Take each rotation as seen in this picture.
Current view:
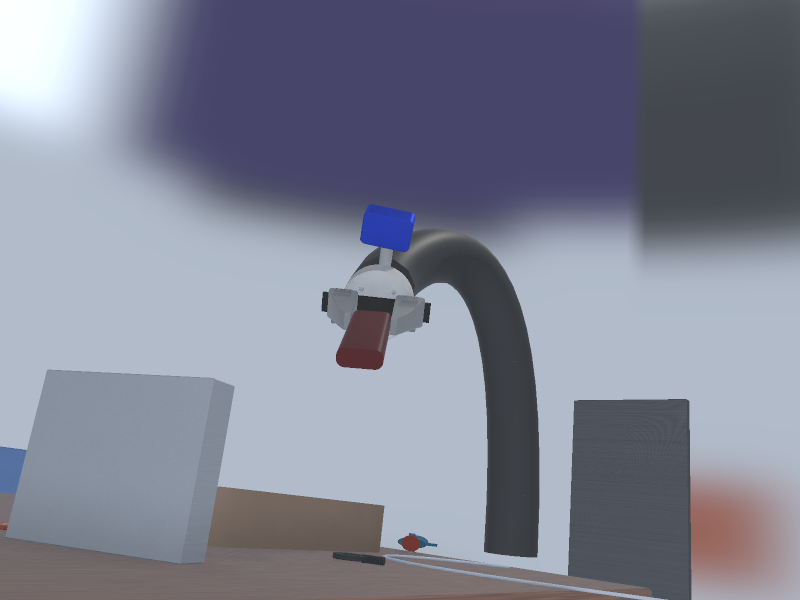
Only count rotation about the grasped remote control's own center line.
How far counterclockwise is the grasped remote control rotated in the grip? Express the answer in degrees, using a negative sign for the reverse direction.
1.3

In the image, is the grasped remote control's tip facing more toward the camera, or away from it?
Toward

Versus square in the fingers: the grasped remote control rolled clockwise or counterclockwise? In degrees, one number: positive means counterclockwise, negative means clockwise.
1.3
